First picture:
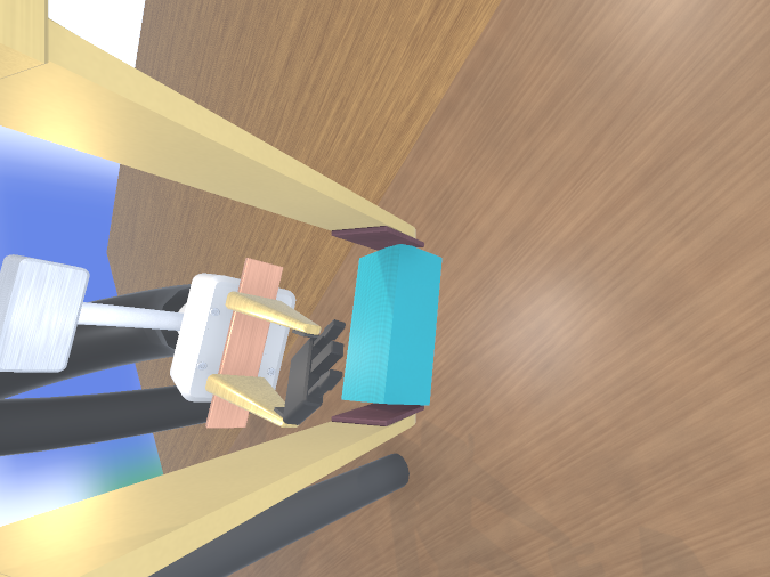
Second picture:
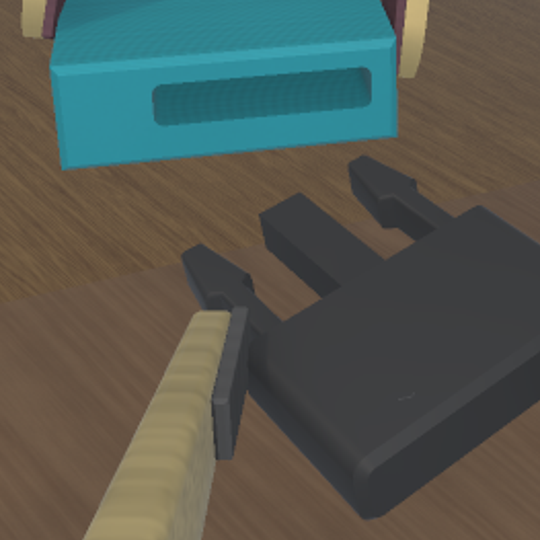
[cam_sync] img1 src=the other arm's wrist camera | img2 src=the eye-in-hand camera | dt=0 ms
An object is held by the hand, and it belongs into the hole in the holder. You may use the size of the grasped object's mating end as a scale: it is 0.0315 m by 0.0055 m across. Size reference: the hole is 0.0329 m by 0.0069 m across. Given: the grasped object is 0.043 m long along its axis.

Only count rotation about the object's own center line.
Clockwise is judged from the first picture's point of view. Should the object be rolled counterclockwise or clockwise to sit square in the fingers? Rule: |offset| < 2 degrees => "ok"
counterclockwise

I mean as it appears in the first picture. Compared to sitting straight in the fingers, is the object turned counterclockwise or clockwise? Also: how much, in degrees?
clockwise, 9 degrees

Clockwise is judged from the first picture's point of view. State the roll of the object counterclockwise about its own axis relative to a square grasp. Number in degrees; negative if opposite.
-9
